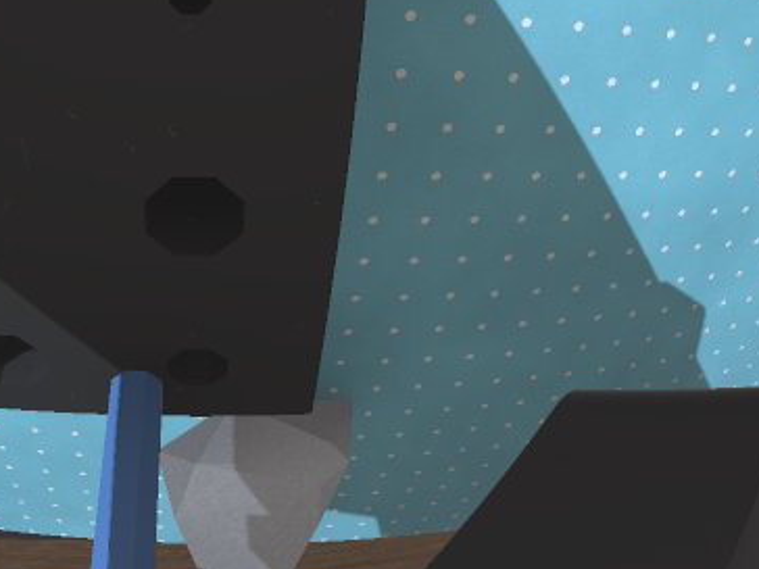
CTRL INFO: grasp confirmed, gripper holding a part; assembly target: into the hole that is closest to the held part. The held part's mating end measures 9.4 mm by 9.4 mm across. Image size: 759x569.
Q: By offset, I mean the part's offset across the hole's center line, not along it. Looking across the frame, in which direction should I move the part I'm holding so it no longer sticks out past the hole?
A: To the right.

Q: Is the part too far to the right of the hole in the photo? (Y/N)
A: N

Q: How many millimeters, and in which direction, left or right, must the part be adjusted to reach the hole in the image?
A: 10.9 mm, right

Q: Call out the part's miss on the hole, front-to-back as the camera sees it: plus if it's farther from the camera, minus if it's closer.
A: +5.8 mm

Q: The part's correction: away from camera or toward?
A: Toward the camera.

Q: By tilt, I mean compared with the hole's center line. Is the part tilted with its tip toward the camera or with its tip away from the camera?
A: It's tilted 2° with its tip away from the camera.
